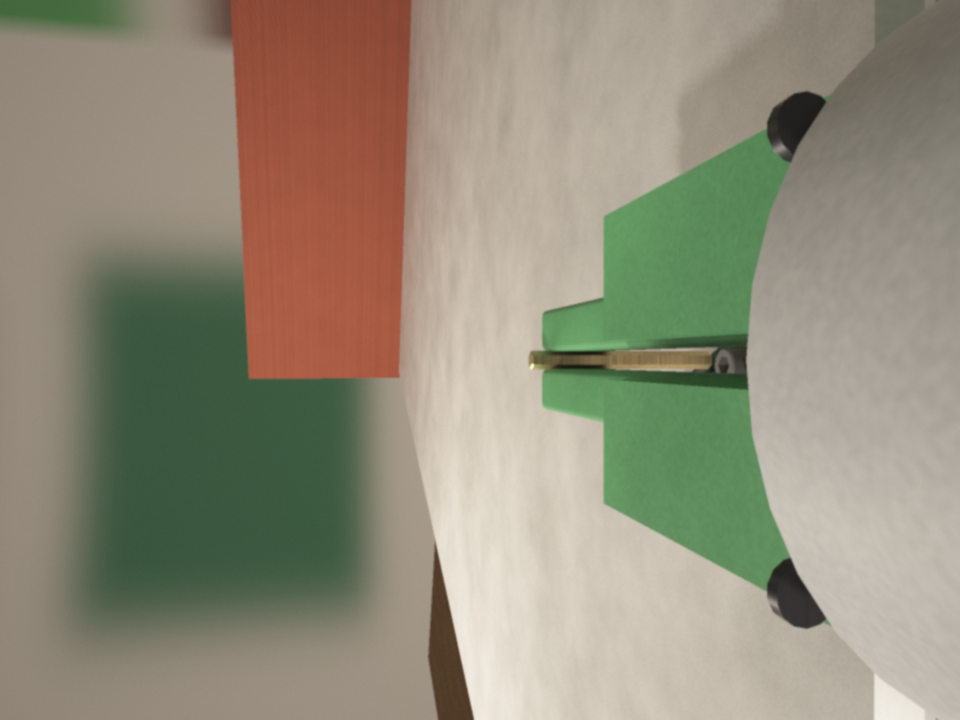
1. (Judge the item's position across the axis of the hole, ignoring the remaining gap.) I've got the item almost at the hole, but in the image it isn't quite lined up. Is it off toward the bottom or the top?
top
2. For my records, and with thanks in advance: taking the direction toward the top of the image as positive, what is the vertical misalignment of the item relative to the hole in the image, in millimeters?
+1 mm
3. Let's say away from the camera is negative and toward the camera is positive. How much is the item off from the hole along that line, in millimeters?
+1 mm
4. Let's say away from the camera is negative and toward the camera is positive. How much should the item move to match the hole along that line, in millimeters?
-1 mm
